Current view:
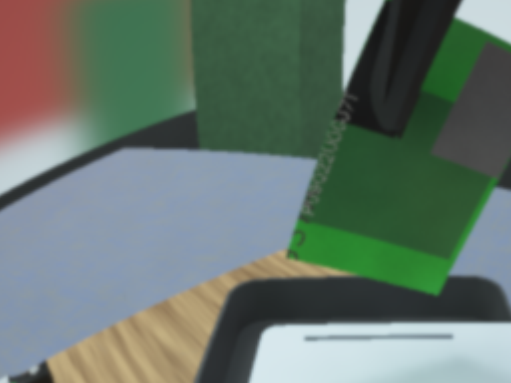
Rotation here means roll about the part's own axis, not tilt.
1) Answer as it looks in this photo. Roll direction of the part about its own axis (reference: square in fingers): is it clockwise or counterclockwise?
clockwise
